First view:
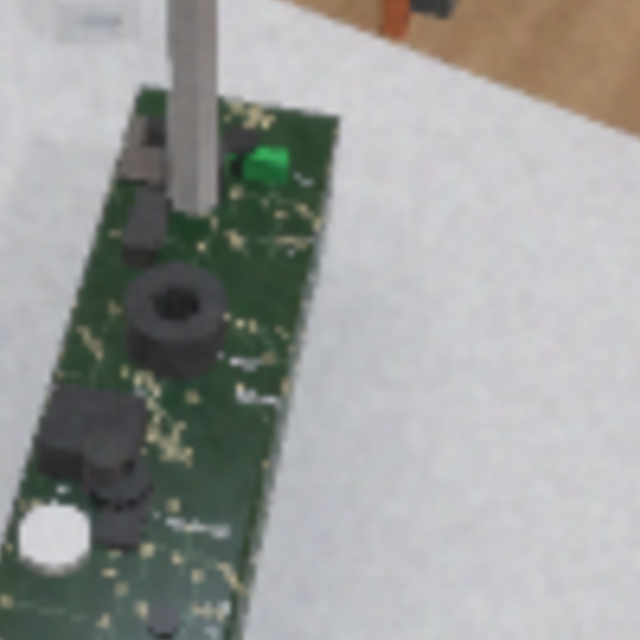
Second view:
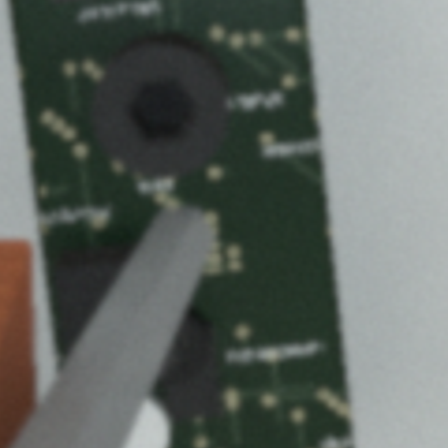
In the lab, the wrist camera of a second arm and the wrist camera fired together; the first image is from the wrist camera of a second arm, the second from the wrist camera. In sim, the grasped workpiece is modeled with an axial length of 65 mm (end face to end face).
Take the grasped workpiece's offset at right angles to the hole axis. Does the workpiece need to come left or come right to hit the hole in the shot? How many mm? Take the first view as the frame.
Left, 1.3 mm
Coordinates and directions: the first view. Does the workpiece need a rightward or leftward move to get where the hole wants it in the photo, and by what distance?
Leftward, 1.3 mm
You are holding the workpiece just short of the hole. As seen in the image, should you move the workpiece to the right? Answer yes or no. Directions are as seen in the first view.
No
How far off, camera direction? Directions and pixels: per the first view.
5.2 mm too close to the camera.
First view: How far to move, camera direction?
5.2 mm away from the camera.
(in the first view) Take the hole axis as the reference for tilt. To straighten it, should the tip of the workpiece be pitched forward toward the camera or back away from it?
The tip should be pitched back away from the camera.
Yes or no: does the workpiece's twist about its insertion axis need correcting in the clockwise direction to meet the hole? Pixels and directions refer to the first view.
No
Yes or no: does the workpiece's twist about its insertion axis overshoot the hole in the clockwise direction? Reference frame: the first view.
Yes
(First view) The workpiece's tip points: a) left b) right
b
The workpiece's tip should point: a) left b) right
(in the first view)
a
